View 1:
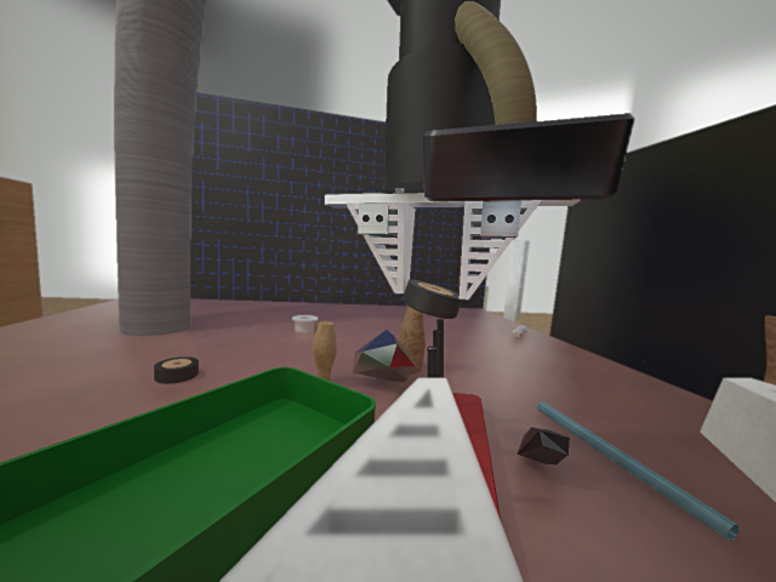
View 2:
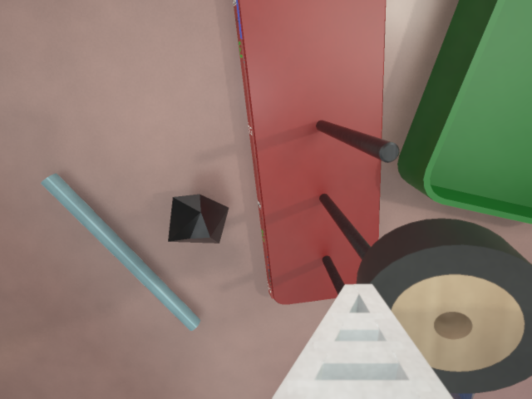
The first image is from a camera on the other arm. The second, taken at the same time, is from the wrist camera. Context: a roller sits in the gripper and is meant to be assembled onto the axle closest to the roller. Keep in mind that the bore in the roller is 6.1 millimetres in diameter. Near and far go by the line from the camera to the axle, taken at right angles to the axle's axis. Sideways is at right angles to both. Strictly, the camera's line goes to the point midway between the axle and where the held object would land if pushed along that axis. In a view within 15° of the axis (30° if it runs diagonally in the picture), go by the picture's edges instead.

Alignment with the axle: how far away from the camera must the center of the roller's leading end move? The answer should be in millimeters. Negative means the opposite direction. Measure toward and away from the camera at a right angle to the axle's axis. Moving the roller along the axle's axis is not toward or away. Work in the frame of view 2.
3.9

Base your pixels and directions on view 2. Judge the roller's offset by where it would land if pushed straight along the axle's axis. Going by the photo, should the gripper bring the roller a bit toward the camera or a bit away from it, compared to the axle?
A bit away from the camera, 3.9 mm.

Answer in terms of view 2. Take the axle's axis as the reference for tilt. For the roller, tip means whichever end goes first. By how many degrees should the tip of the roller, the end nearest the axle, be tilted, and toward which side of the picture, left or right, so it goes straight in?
13.5° to the left

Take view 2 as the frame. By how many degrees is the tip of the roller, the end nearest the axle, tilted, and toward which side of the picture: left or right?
13.5° to the right
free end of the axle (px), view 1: [436, 330]
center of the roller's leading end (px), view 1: [429, 308]
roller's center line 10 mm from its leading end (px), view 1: [434, 292]
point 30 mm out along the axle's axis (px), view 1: [436, 280]
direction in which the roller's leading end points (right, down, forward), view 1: [-0.27, 0.94, 0.20]
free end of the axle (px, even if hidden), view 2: [385, 277]
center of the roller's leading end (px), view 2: [434, 285]
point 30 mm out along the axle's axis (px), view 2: [462, 378]
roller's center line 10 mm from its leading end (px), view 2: [449, 318]
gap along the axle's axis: 14.6 mm
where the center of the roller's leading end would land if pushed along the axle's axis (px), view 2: [400, 251]
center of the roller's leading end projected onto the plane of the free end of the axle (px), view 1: [429, 333]

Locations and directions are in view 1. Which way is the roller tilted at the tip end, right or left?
Left

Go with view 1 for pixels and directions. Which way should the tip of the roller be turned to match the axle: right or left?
Right

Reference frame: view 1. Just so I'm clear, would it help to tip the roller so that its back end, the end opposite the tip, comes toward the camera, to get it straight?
No

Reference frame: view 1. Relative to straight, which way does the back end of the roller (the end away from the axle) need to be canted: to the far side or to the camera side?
Far side
